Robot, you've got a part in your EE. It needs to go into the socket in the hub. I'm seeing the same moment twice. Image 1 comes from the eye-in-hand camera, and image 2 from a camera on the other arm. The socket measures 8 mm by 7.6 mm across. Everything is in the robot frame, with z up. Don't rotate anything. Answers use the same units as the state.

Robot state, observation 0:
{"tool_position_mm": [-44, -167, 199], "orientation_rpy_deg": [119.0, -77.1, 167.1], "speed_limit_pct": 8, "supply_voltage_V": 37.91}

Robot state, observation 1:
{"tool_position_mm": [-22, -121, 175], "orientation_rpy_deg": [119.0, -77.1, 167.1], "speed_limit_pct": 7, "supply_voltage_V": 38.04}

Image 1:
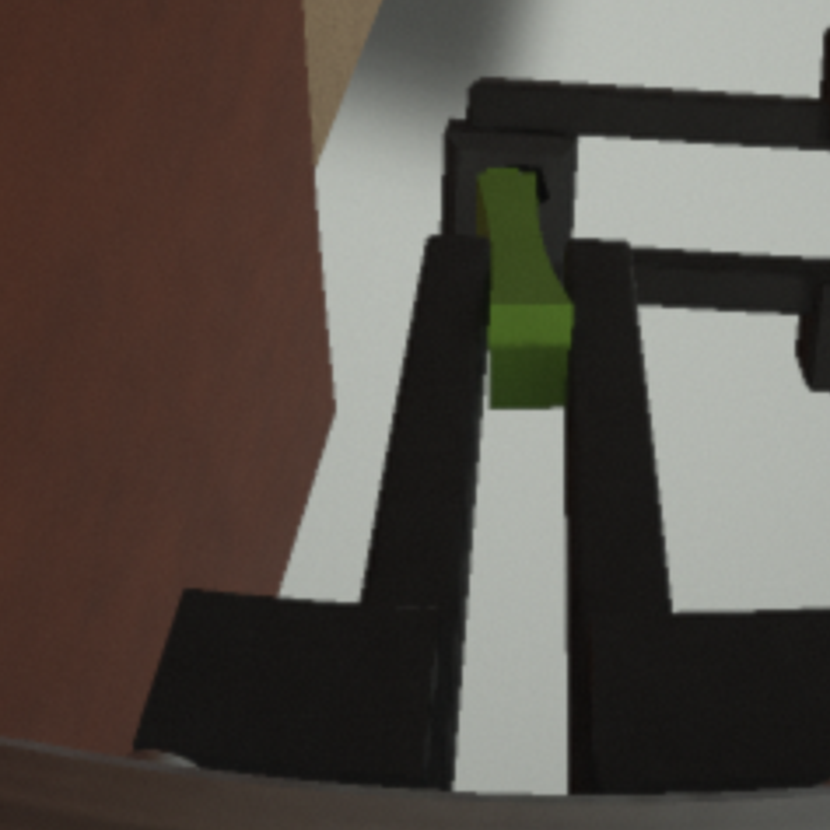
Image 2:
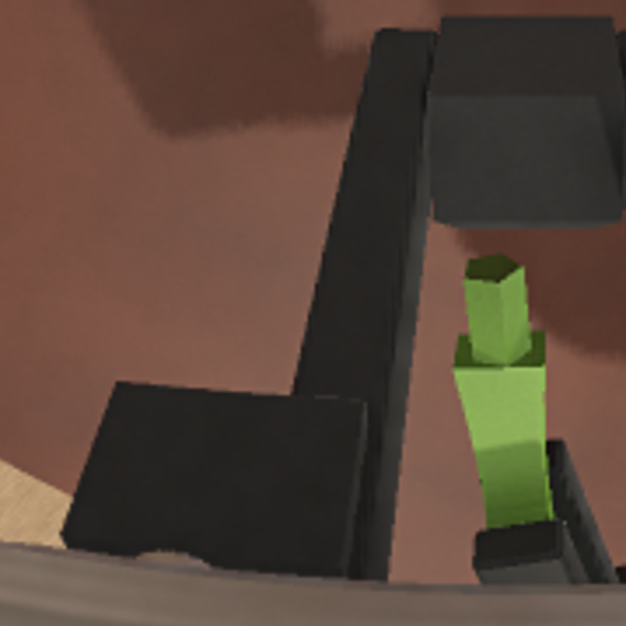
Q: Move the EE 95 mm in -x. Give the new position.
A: [-117, -121, 175]
